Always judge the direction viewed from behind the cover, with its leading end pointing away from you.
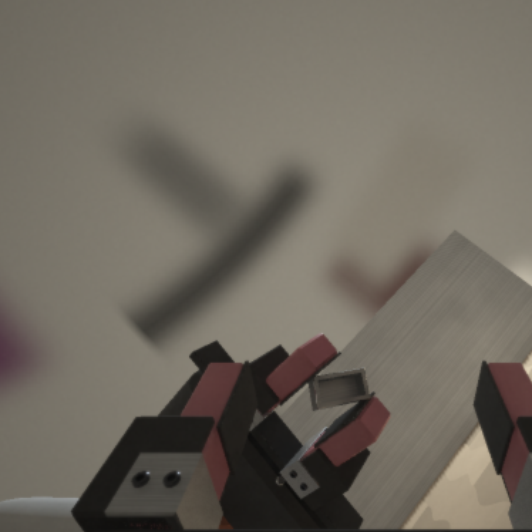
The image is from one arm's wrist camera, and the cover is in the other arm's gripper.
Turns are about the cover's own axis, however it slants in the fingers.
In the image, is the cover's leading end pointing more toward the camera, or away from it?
Toward

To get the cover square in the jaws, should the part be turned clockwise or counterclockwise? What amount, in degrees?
31° clockwise
